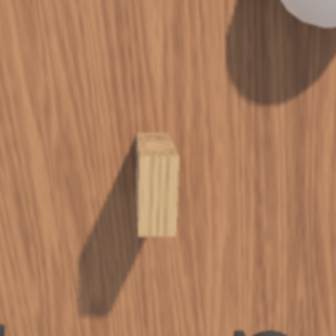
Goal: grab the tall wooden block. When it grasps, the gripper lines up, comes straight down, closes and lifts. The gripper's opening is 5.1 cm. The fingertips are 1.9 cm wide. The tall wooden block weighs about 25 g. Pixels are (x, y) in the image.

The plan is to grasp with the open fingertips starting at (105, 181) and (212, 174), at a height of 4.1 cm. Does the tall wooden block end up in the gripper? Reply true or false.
true
